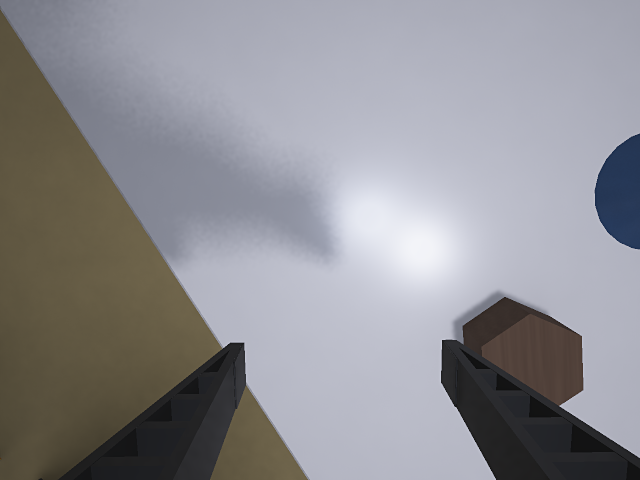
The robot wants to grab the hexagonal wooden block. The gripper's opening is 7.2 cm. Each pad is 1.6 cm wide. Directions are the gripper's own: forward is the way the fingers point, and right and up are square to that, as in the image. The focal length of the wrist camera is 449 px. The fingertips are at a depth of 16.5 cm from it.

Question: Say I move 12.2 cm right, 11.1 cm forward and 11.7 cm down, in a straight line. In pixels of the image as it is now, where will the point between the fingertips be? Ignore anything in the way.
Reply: [525, 461]

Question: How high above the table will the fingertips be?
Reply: 1.7 cm

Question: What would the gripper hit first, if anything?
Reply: Nothing

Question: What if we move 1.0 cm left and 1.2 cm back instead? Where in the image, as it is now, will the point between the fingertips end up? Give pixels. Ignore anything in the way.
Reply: [315, 377]

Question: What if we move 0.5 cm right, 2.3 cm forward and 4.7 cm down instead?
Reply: [354, 442]

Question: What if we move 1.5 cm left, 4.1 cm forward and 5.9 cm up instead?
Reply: [302, 196]

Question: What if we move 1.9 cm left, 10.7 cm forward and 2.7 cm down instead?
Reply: [305, 332]
